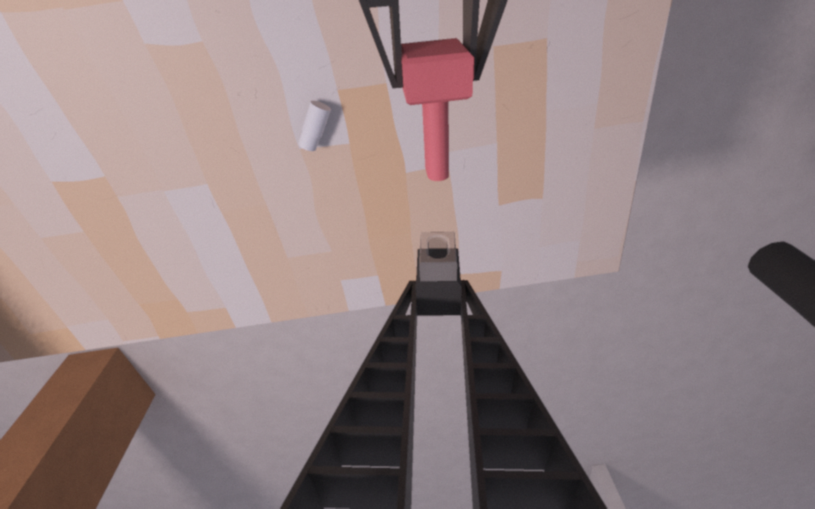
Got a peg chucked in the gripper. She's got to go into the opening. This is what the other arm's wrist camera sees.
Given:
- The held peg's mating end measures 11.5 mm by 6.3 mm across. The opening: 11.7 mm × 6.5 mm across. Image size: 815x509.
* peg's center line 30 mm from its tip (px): (433, 63)
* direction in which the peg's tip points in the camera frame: [0.07, 0.77, 0.64]

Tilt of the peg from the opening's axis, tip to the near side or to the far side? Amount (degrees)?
far side, 1.5°
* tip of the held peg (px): (436, 171)

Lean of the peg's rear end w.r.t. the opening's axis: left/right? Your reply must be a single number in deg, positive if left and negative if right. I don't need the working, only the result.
+0.7
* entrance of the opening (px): (437, 246)
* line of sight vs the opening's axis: 52.0°

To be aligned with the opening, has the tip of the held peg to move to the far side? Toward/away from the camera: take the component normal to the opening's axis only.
no
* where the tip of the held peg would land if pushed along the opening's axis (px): (438, 242)
